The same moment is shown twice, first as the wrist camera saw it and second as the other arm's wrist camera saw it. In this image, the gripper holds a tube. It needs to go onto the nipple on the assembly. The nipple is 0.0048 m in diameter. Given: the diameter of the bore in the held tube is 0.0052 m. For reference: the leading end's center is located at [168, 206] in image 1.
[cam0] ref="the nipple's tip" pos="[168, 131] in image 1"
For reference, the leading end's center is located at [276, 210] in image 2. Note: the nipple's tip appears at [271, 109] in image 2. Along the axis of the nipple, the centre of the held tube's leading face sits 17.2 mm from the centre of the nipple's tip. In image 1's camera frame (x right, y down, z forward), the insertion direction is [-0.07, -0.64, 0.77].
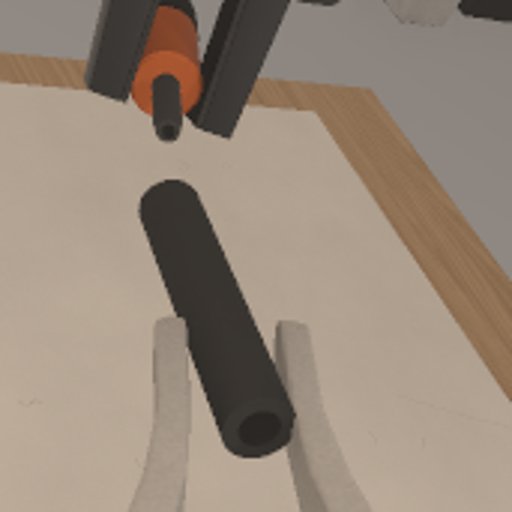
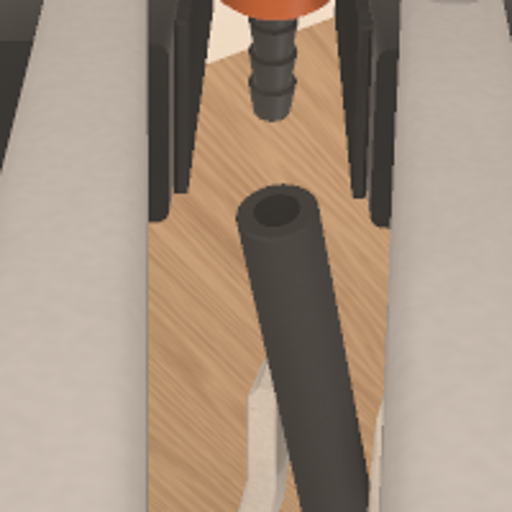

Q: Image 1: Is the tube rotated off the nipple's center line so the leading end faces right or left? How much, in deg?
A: Left, 10°

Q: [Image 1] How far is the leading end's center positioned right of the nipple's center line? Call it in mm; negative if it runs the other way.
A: -0.5

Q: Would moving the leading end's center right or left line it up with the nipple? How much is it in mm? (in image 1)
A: Right, 0.5 mm

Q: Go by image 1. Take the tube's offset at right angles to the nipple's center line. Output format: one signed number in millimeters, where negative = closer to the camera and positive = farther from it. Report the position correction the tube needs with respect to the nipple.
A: -3.1

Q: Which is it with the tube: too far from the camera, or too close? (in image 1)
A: Too far from the camera, 3.1 mm.

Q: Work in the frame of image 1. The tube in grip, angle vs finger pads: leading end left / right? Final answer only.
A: Left

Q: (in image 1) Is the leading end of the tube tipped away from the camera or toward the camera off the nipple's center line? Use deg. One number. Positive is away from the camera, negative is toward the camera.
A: -1
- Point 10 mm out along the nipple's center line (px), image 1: [169, 163]
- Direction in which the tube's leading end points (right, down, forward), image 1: [-0.25, -0.62, 0.74]
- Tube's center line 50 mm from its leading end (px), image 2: [337, 506]
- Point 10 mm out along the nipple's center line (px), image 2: [270, 181]
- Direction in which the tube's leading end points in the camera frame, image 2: [-0.16, -0.84, -0.51]
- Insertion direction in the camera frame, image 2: [0.01, -0.82, -0.57]
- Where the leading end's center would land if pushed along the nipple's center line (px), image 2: [279, 89]
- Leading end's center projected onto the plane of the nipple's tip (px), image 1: [166, 149]

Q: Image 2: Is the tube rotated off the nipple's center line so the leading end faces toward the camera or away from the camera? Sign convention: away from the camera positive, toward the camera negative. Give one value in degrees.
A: +4

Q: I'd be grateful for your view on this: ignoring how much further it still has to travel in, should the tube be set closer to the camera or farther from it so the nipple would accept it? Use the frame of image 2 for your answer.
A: closer
